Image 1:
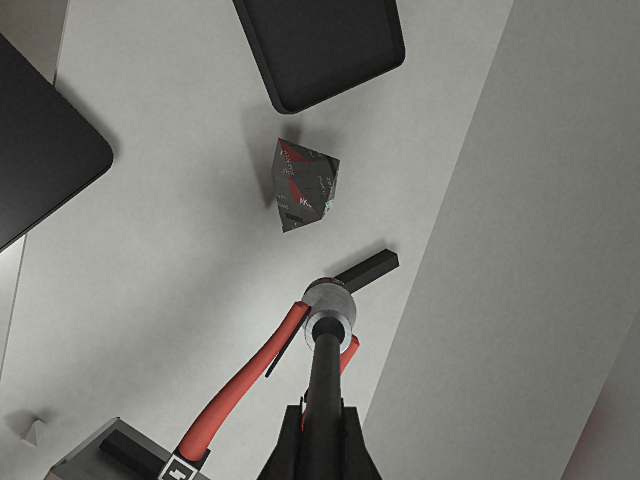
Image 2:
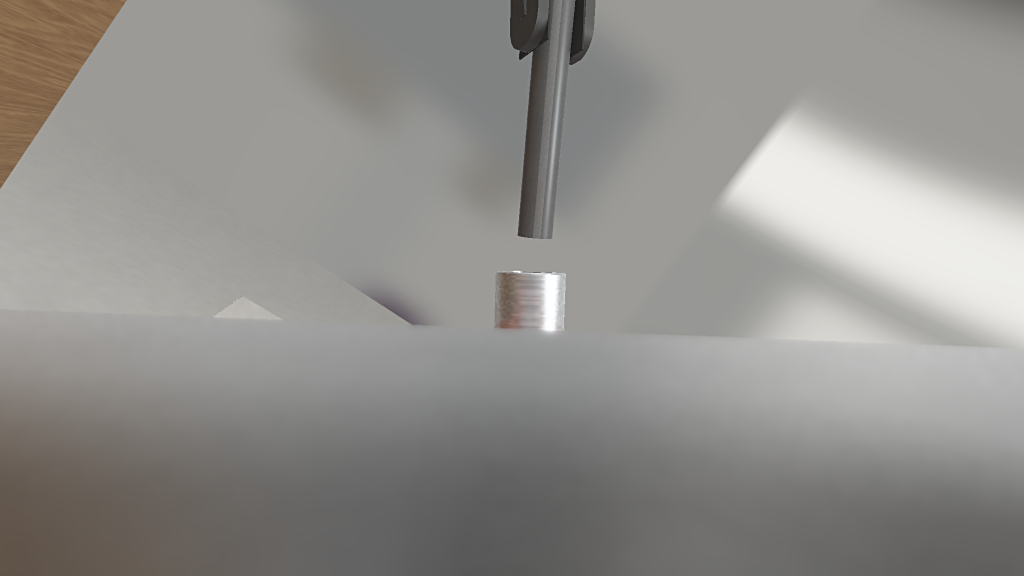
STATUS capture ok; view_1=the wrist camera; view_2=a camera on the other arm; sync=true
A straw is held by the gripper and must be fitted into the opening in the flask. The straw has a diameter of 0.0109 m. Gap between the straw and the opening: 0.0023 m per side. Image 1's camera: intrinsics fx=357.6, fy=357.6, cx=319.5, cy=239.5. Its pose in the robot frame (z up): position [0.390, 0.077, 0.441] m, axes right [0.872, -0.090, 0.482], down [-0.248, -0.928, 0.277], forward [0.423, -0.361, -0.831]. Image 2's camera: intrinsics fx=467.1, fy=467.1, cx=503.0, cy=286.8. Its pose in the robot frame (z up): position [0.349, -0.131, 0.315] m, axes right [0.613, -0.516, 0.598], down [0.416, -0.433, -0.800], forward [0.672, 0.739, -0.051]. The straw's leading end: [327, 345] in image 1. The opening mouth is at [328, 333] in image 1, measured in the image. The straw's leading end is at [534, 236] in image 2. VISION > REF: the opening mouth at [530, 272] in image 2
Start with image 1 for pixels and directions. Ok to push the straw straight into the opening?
Not yet. Swing the straw's tail end 9° up in the image, pivoting on its tip. Move the straw 2.5 mm up in the image. Then slide it straight in.

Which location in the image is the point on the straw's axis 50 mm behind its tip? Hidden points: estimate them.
[322, 417]

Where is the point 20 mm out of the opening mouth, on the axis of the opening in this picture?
[328, 345]

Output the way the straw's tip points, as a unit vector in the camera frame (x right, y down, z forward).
[0.05, -0.13, 0.99]

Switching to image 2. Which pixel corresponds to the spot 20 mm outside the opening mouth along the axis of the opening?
[532, 209]

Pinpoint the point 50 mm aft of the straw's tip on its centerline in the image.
[550, 65]

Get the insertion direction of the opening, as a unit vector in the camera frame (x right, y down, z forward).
[-0.03, 1.00, 0.05]

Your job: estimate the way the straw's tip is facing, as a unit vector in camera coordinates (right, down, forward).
[-0.08, 0.98, 0.20]

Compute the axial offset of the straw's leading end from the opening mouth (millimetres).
11.1 mm

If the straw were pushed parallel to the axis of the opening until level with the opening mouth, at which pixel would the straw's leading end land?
[533, 272]

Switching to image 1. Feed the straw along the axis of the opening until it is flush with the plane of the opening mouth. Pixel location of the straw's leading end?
[327, 338]

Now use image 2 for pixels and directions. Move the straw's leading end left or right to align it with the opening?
left

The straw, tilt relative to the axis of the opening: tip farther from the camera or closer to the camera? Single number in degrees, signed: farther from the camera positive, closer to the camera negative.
8

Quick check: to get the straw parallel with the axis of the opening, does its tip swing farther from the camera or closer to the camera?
closer
